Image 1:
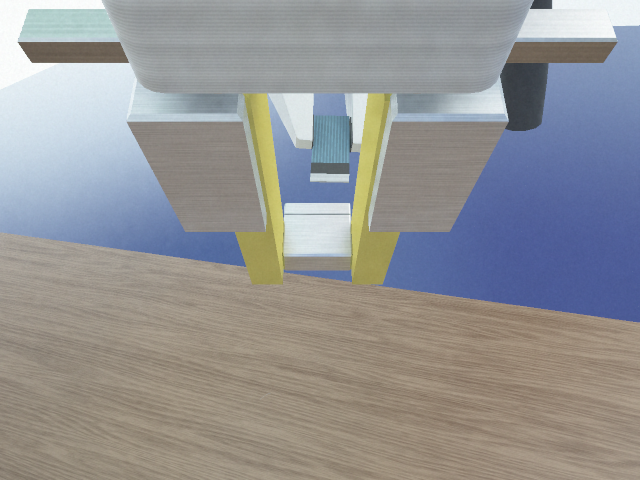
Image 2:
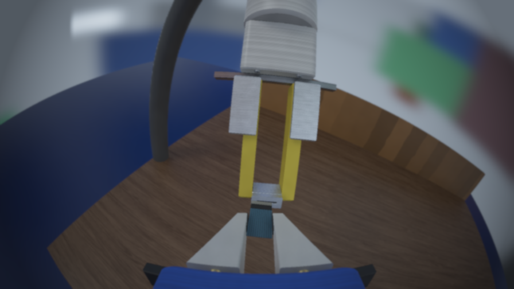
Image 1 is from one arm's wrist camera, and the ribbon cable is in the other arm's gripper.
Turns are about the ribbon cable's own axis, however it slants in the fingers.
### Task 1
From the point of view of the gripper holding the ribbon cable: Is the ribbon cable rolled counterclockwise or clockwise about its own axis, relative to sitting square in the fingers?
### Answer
clockwise
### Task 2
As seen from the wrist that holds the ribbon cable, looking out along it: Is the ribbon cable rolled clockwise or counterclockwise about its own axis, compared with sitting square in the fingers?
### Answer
clockwise
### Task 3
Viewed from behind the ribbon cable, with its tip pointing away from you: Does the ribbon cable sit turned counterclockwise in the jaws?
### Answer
no
